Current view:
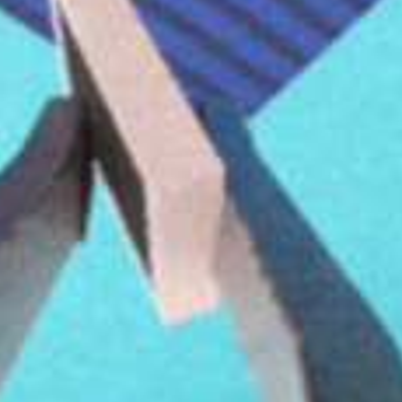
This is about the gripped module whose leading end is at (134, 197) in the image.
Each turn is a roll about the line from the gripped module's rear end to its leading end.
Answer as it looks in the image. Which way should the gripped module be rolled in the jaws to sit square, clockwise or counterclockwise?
Clockwise
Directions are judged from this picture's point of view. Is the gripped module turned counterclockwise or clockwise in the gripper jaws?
Counterclockwise
